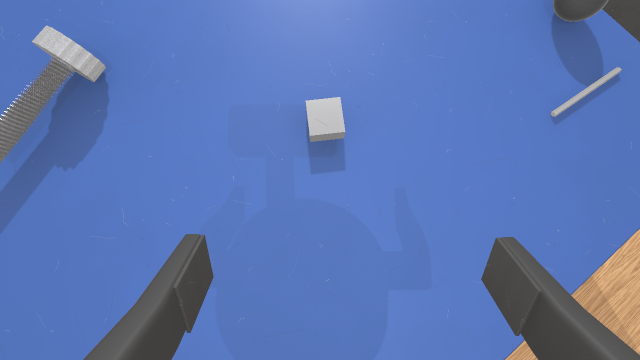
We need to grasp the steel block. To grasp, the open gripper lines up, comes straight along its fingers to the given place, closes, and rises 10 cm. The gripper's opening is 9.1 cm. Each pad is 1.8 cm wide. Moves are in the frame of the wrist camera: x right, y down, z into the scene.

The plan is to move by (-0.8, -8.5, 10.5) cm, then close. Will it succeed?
No.

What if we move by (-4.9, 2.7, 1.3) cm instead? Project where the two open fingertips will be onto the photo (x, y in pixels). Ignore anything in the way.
(89, 320) and (335, 322)
